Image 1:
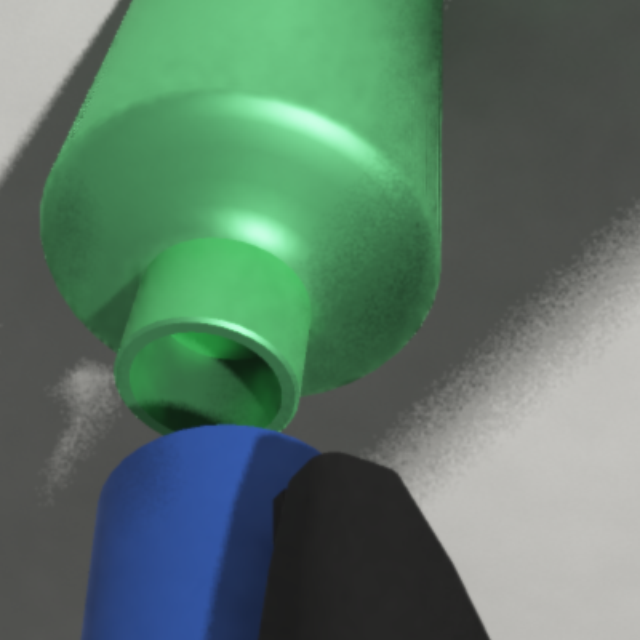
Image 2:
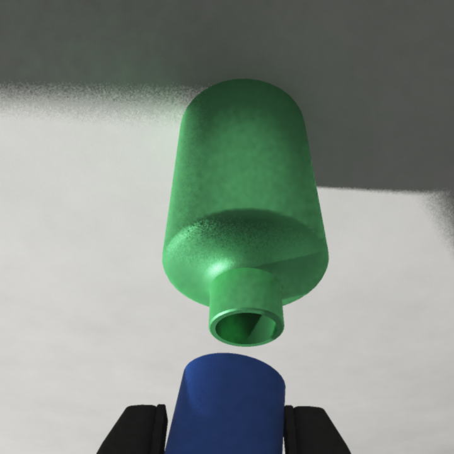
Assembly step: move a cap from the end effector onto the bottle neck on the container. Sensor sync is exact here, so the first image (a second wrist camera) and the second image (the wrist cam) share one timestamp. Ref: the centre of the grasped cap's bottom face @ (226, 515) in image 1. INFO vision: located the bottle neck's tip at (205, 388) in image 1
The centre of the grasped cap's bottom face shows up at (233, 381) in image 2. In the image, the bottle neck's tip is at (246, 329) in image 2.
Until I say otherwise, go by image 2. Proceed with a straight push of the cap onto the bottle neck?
Not yet. Swing the cap's back end 7° right and 6° away from the camera, pivoting on its leading end. Move the cap 3.3 mm right and 4.0 mm away from the camera. Then slide it straight on.
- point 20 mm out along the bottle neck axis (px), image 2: (247, 402)
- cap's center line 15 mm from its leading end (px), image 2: (225, 444)
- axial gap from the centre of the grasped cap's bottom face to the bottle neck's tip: 16.5 mm
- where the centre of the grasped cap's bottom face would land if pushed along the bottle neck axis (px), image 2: (233, 321)
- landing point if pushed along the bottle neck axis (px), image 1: (250, 386)
